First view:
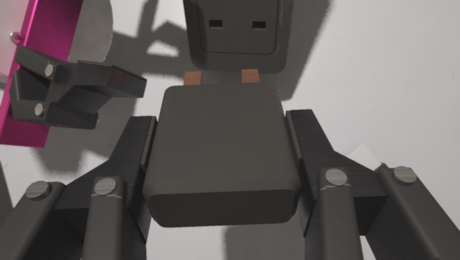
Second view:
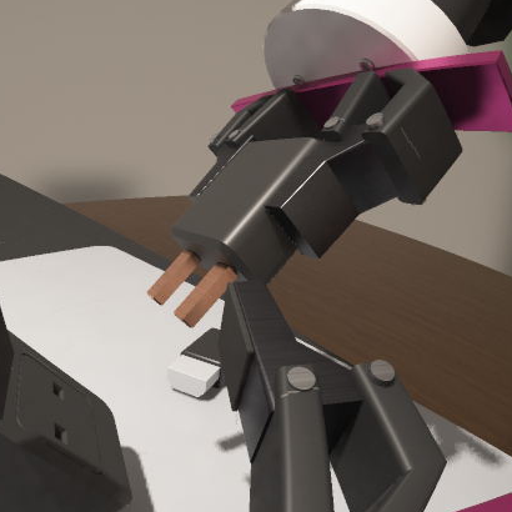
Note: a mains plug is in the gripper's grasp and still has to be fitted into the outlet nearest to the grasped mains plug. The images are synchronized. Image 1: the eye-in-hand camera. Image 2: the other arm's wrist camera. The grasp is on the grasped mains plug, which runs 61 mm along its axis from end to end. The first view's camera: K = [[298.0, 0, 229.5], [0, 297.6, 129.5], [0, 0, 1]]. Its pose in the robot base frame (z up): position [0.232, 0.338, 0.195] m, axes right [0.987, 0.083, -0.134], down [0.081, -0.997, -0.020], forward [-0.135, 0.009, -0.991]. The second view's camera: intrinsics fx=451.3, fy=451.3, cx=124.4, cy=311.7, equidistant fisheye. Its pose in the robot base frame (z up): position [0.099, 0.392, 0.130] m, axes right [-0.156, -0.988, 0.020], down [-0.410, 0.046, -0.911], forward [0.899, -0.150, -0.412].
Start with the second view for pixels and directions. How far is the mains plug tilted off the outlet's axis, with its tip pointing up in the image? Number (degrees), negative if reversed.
-4
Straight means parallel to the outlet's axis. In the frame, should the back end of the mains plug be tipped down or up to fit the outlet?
down
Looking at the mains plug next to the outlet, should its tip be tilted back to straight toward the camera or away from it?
Its tip should be tilted back away from the camera.
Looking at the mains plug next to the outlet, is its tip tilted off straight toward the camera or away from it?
Its tip is tilted off toward the camera.
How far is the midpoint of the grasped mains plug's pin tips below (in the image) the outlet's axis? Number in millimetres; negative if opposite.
0.2
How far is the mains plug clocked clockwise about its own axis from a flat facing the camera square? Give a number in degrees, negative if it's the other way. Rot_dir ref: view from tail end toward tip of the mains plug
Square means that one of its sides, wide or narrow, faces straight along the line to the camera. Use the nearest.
-27
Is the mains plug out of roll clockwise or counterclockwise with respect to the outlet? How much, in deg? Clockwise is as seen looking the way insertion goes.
0°
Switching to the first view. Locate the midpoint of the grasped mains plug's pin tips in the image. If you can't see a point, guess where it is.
[221, 74]
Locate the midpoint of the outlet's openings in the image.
[237, 25]
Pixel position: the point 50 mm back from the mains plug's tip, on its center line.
[222, 173]
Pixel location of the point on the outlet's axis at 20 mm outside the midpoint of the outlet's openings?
[231, 43]
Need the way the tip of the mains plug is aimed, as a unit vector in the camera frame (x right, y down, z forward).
[-0.03, -0.69, 0.73]
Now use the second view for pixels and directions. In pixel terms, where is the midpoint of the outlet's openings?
[59, 410]
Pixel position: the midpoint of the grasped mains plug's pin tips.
[166, 309]
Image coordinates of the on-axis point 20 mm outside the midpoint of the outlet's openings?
[104, 368]
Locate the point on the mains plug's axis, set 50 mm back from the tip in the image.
[276, 184]
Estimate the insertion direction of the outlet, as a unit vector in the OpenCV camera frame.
[-0.70, 0.69, 0.19]
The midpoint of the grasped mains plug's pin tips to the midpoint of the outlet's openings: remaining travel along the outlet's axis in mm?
45.1 mm
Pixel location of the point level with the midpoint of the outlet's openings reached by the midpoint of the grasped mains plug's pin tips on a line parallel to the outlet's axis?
[60, 411]
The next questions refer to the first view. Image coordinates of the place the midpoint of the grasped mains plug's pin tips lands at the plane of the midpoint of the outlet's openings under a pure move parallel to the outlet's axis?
[237, 25]
